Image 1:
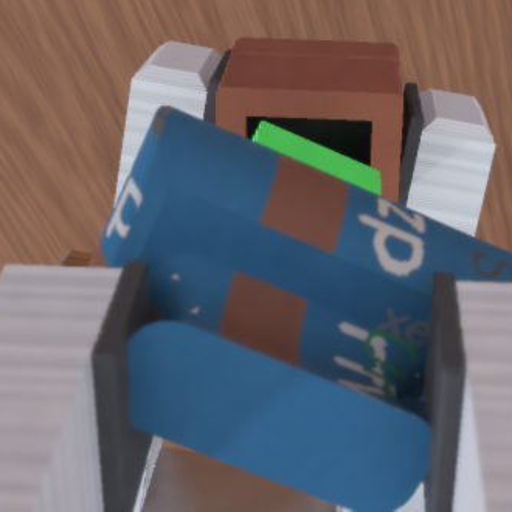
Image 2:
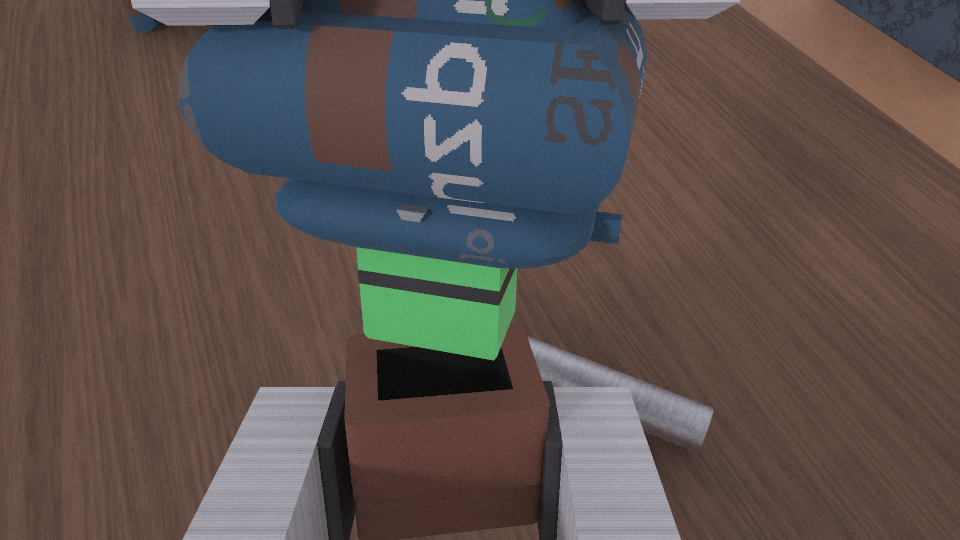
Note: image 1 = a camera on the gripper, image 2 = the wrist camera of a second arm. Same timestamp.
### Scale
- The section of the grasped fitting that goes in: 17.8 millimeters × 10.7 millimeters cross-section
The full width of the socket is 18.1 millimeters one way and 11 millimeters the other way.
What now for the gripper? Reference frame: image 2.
Twist the grasped fitting 23° anticlockwise, as seen from its tail end. Then push it straight in.

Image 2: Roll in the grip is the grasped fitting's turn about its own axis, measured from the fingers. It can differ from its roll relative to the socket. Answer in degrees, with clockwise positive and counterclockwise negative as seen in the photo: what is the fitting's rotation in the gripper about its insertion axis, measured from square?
+23°

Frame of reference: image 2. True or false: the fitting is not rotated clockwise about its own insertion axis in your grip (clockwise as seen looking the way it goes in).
False
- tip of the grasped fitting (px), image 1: [305, 176]
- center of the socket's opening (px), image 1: [308, 153]
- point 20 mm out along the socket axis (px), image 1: [300, 218]
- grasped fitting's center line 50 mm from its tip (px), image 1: [276, 406]
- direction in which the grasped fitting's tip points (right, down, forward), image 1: [0.01, -0.36, 0.93]
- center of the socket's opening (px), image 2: [442, 368]
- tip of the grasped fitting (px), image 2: [441, 326]
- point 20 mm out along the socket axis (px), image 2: [440, 242]
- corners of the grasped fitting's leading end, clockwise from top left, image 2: [396, 297], [511, 316], [493, 360], [368, 338]
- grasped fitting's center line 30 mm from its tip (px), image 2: [438, 107]
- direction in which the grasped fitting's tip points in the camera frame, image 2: [-0.02, 0.86, 0.51]
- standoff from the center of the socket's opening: 7 mm
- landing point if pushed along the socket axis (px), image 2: [442, 369]
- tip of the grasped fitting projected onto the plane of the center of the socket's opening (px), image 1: [308, 154]

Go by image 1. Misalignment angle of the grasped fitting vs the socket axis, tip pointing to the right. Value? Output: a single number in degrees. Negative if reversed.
0
